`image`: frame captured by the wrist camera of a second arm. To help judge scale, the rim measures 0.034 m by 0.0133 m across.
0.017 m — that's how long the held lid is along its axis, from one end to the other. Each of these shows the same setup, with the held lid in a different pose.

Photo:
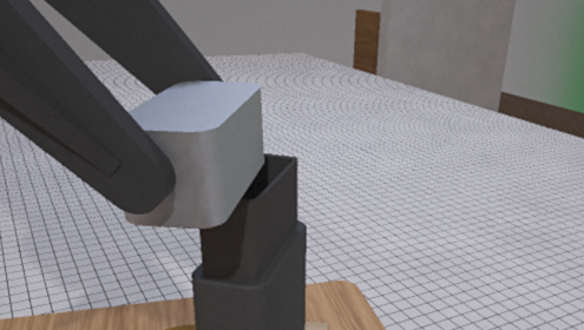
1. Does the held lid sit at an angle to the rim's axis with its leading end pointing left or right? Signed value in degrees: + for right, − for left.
1.6
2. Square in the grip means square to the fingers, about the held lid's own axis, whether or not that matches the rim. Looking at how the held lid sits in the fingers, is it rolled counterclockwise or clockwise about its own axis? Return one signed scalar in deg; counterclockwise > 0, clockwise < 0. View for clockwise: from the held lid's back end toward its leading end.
0.9
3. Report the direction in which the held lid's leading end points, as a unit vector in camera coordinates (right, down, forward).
[-0.01, 0.89, 0.46]
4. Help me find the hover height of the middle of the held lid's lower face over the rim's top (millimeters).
4.0 mm

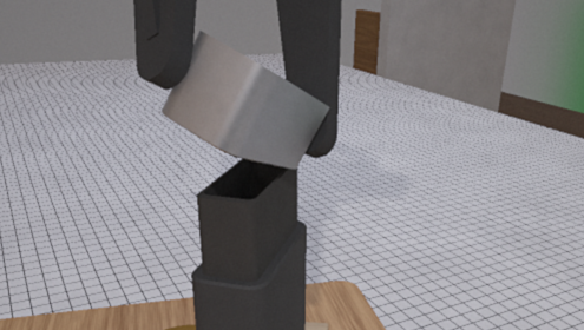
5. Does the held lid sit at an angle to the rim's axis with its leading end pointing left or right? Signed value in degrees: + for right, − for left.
-28.9
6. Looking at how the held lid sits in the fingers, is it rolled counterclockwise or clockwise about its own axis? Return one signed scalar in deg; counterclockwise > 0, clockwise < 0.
24.8
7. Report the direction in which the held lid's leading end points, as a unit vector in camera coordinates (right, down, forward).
[-0.49, 0.85, 0.19]
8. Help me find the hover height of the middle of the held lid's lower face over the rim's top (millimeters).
9.2 mm

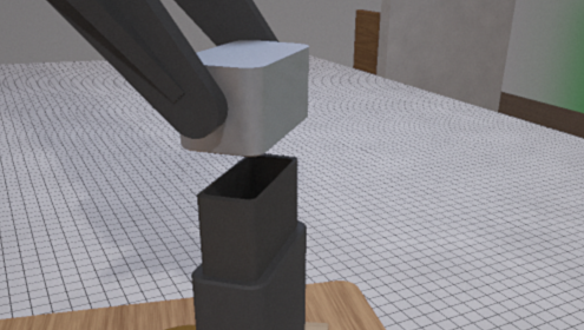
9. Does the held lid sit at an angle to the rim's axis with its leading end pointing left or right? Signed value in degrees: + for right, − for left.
0.0
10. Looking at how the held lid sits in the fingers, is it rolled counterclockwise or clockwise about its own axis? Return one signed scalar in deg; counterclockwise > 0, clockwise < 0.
0.0
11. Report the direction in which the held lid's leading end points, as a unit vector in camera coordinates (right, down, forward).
[-0.04, 0.89, 0.45]
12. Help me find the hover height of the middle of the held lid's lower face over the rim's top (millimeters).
10.5 mm
